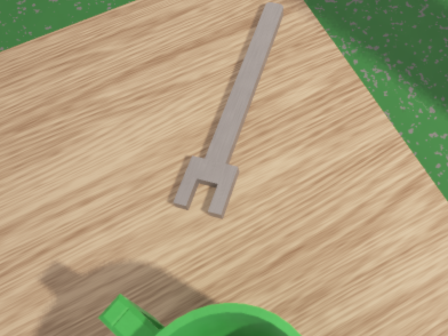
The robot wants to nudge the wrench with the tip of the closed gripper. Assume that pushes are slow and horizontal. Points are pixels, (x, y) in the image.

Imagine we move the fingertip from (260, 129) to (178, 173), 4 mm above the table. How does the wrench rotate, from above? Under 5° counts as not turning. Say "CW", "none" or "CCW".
CW
